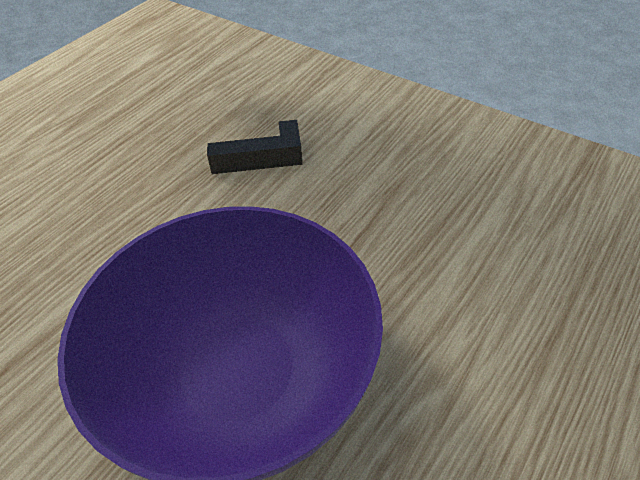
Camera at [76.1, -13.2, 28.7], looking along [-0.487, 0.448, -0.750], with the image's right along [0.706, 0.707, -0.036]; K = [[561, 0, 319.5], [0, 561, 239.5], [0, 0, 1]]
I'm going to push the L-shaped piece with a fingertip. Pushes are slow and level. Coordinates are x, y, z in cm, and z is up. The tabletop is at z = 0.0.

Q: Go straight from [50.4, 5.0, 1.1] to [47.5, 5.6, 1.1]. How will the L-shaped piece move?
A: It slides, and turns clockwise by about 20° (seen from above).

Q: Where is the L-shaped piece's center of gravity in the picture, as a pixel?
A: [262, 150]
